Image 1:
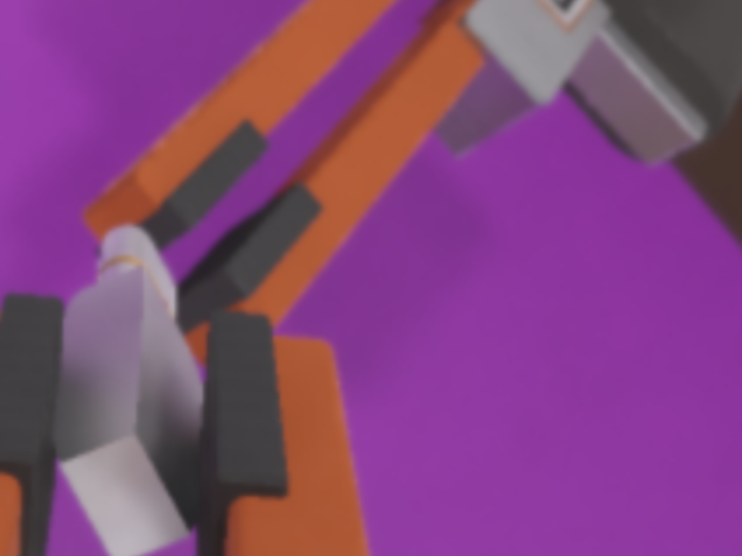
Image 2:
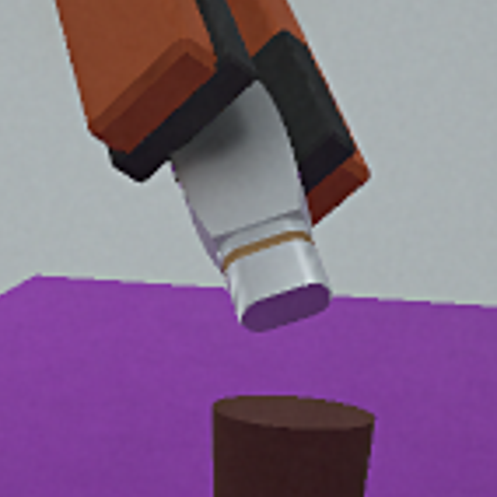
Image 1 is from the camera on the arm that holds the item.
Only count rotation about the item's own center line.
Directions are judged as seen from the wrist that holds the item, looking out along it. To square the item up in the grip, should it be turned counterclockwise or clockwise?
clockwise
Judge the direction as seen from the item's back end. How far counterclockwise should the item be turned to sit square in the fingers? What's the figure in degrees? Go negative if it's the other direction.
-30
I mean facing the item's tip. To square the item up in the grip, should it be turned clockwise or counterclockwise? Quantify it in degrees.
30° counterclockwise
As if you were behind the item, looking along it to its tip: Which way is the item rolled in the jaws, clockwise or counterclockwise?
counterclockwise
